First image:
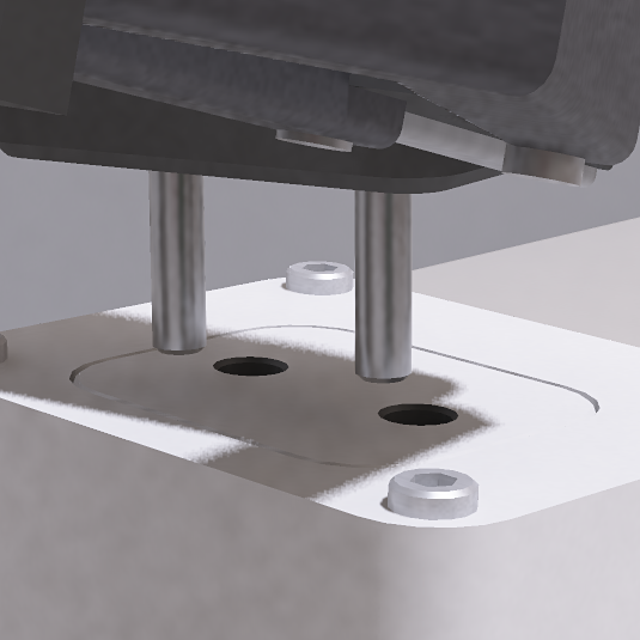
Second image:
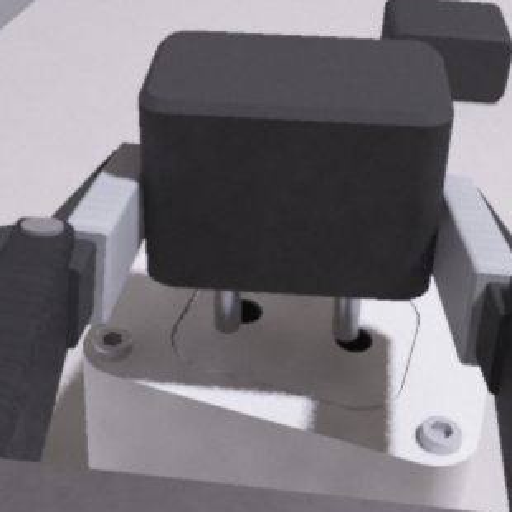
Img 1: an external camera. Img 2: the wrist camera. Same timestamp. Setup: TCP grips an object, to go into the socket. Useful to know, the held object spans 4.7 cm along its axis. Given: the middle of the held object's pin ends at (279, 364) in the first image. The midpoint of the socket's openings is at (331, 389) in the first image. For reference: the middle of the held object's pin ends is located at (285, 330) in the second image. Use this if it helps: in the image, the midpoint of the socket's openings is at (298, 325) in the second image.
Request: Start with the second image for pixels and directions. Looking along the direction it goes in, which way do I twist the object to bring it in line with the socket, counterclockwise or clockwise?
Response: Twist it 14° clockwise.
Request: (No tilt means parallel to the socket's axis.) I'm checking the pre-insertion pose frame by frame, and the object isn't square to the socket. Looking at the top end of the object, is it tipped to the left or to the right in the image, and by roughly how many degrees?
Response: To the left, about 2°
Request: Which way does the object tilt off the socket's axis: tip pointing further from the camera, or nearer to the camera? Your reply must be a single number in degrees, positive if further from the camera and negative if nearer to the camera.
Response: -1
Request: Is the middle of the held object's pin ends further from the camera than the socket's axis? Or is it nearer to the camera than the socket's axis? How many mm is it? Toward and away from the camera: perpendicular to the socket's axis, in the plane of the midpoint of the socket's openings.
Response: Nearer, 4.8 mm
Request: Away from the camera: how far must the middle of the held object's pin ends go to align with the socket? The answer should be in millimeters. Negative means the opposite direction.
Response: 4.8
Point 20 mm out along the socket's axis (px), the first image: (337, 141)
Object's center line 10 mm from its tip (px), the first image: (277, 238)
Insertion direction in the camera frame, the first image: [-0.03, 0.96, 0.29]
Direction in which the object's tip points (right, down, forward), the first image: [0.00, 0.97, 0.26]
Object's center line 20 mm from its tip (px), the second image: (290, 229)
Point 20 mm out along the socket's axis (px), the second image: (308, 228)
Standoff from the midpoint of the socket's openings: 2.8 mm
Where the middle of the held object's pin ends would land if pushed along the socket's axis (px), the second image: (284, 343)
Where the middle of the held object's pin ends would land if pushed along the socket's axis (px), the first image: (278, 398)
